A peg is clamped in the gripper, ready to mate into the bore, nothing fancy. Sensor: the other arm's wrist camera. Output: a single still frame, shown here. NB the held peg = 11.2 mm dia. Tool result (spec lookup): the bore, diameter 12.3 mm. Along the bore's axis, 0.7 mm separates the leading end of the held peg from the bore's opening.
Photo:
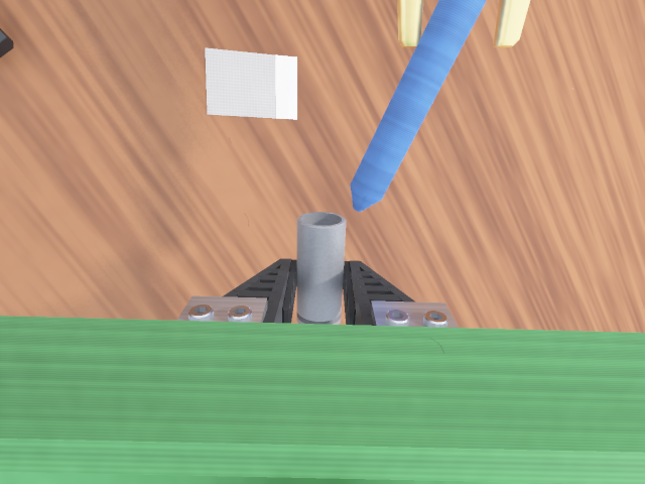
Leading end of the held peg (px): [356, 209]
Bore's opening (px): [321, 218]
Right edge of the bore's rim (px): [341, 219]
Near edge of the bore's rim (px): [320, 225]
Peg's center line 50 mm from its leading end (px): [435, 53]
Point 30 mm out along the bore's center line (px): [324, 115]
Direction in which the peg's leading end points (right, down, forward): [-0.40, 0.83, 0.37]
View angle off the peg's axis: 74 deg
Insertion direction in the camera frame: [-0.03, 0.93, 0.36]
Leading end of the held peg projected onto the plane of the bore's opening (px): [356, 211]
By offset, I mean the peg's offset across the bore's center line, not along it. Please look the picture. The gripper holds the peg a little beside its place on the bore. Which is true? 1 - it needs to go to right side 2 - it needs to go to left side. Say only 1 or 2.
2
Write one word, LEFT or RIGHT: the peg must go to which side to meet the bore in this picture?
LEFT
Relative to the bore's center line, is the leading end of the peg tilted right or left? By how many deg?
Left, 22 deg
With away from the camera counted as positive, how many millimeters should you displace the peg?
-9.0 mm
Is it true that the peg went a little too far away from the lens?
Yes
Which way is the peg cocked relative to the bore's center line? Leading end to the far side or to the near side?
Far side
